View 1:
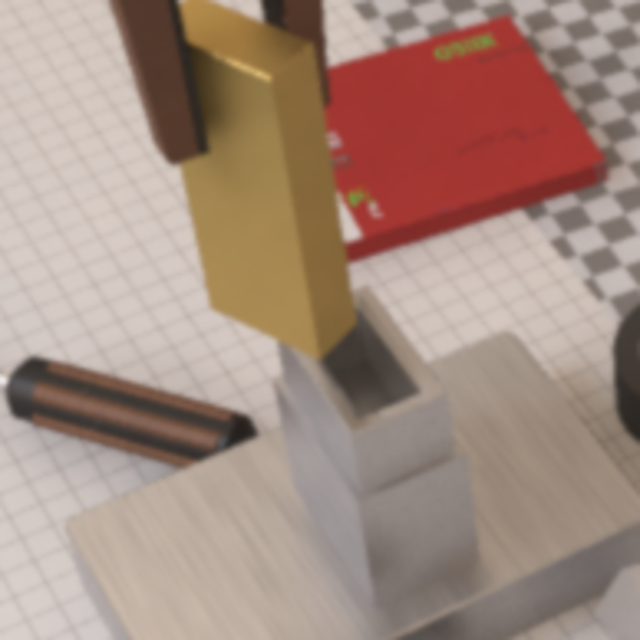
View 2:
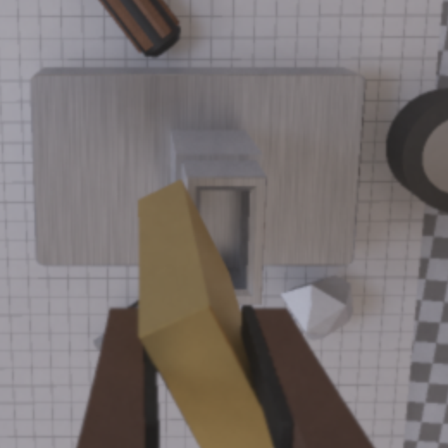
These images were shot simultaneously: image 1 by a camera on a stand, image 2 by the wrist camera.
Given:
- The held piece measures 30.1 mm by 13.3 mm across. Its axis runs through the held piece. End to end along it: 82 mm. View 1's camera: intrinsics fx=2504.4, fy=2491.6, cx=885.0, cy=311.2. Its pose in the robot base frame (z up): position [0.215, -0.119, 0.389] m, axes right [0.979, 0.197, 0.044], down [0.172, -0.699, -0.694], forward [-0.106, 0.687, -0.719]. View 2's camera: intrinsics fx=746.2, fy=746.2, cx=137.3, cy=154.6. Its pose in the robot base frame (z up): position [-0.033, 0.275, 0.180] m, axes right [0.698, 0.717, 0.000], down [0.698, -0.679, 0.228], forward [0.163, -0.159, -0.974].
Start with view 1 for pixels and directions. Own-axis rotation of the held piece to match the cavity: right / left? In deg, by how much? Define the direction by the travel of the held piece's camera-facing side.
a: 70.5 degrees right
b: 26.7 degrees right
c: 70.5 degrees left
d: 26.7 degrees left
d
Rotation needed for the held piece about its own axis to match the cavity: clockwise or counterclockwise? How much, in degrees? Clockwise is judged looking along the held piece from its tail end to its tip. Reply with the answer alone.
26.7 degrees clockwise
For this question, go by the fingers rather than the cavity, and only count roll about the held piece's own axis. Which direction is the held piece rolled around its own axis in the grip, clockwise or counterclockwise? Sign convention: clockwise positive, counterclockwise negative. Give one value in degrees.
-26.7
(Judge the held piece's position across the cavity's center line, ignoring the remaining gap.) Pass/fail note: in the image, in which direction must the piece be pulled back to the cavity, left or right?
Right
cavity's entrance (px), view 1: [359, 356]
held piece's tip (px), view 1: [283, 317]
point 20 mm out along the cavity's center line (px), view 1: [349, 295]
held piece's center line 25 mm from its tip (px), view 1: [269, 236]
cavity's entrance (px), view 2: [224, 242]
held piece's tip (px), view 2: [183, 235]
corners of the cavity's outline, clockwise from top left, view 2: [201, 191], [251, 191], [247, 291], [199, 291]
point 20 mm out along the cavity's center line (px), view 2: [233, 267]
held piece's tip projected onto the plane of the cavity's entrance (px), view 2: [180, 219]
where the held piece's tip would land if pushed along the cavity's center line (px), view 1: [291, 359]
